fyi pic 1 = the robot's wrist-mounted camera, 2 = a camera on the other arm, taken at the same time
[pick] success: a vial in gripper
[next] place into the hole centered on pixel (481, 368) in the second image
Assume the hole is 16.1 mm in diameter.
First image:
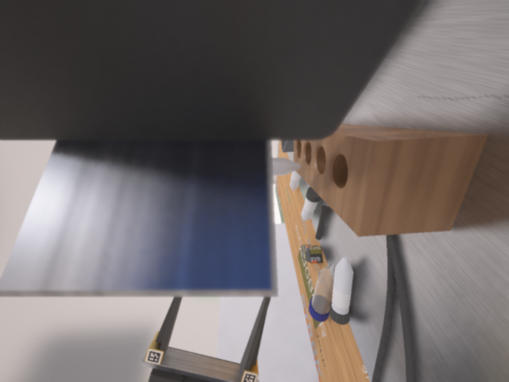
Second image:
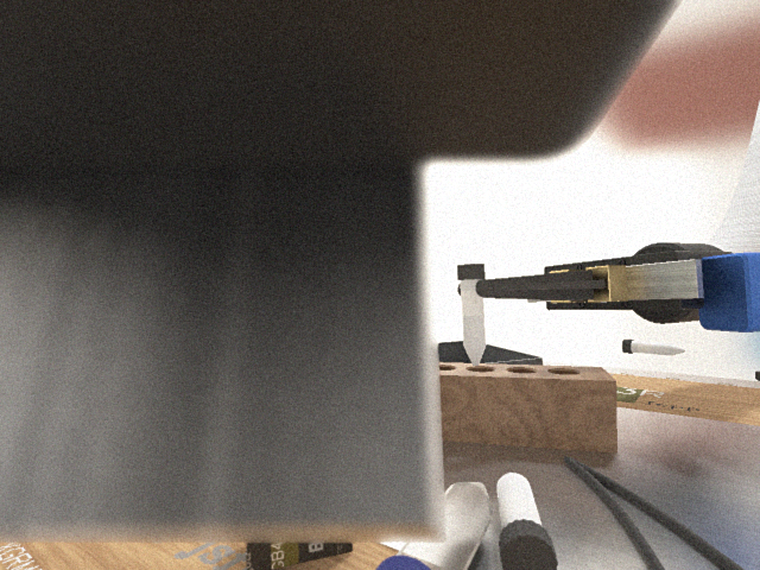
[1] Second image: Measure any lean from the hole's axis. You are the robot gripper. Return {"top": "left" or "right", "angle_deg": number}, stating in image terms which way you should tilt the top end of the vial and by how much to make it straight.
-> {"top": "right", "angle_deg": 1.8}

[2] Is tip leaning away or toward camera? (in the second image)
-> toward

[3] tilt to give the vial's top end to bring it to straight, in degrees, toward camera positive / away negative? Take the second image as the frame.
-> +3.0°

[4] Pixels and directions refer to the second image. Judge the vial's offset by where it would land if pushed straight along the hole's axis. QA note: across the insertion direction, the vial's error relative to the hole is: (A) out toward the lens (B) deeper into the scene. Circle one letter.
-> A

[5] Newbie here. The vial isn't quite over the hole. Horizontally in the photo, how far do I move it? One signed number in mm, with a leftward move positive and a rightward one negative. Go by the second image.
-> -3.0 mm

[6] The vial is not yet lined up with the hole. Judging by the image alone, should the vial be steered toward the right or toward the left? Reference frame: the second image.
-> Toward the right
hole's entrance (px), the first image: [307, 153]
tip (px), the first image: [300, 166]
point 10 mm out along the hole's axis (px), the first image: [292, 154]
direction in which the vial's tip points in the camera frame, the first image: [1.00, 0.00, 0.00]
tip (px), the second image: [475, 365]
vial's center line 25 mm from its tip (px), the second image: [473, 322]
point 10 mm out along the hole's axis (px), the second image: [480, 352]
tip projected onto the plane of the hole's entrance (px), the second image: [475, 372]
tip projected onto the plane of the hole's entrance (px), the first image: [305, 166]

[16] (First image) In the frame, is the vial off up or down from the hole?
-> down
